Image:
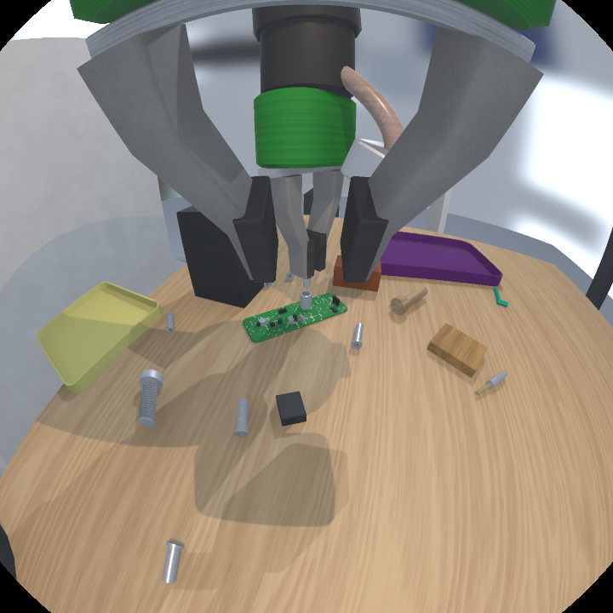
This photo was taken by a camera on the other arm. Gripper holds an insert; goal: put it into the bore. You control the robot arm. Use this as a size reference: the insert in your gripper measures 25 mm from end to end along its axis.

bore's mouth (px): (306, 293)
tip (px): (306, 286)
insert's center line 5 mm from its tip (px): (306, 281)
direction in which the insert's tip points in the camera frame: [-0.03, 0.82, 0.57]
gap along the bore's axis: 8.1 mm
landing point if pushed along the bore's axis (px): (306, 293)
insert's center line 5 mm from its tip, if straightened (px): (306, 281)
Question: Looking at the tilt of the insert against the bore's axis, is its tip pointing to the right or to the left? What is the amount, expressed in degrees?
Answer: Hard to tell from this view: probably between 21° left and 10° right. A closer look or another angle would help.
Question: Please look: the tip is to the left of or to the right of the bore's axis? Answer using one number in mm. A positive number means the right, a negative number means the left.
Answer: 0.6
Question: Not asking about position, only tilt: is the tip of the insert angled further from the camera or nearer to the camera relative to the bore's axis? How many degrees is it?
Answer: Unclear from this view: somewhere between 24° nearer and 15° further. I'd look again from closer, or from another side.
